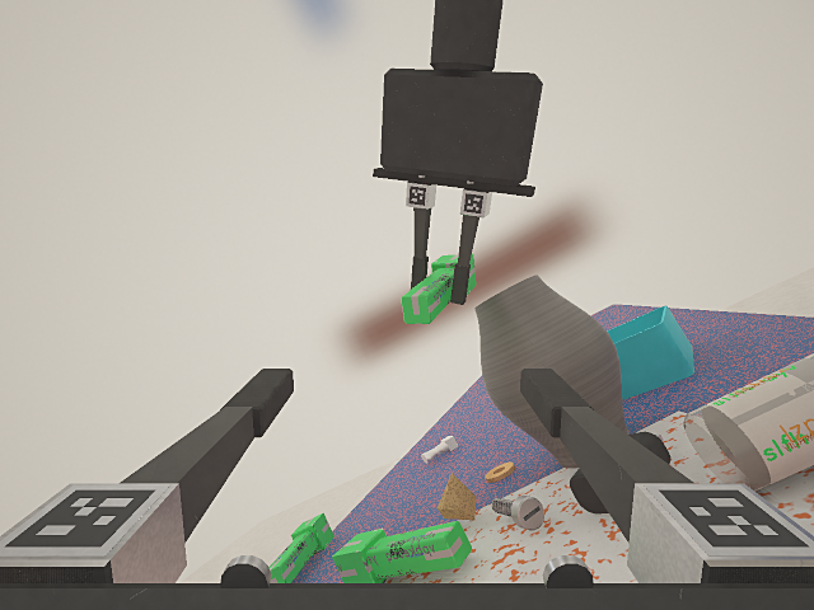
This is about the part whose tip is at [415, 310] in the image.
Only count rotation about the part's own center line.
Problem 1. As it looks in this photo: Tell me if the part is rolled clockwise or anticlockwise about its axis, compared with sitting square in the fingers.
anticlockwise
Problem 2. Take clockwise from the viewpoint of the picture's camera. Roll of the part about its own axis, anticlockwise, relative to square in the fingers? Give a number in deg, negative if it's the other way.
13
